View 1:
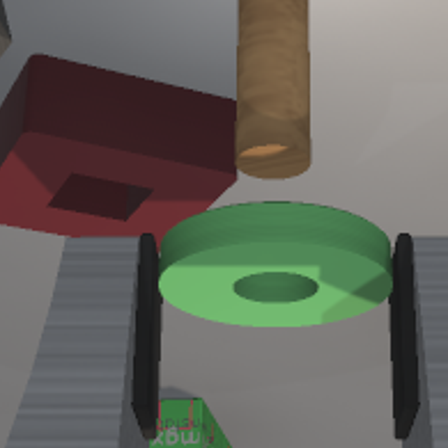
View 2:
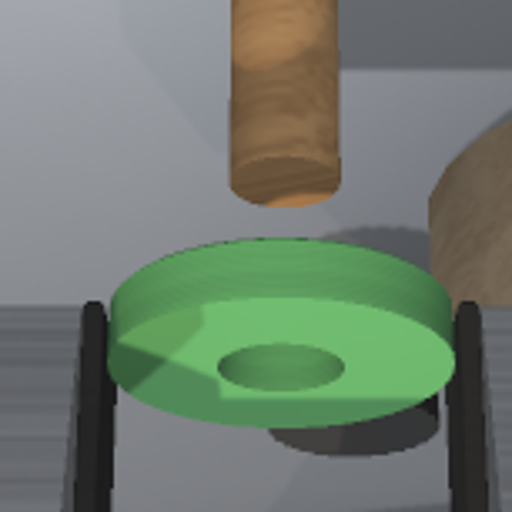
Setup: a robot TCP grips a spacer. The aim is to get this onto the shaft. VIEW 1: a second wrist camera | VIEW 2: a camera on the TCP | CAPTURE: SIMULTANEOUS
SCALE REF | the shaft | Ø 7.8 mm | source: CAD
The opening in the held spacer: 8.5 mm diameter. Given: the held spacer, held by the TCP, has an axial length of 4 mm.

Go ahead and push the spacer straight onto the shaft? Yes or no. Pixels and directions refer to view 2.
Yes. It's lined up and straight, so guide it straight on.
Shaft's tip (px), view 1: [273, 162]
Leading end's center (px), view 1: [275, 249]
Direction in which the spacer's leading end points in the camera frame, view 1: [0.00, -0.91, 0.42]
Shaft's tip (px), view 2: [284, 182]
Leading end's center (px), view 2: [281, 310]
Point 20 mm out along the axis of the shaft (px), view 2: [285, 455]
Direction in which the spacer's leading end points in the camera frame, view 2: [0.00, -0.90, 0.43]
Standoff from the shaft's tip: 9.7 mm
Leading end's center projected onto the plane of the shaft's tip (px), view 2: [281, 183]
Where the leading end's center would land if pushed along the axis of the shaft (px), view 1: [275, 162]
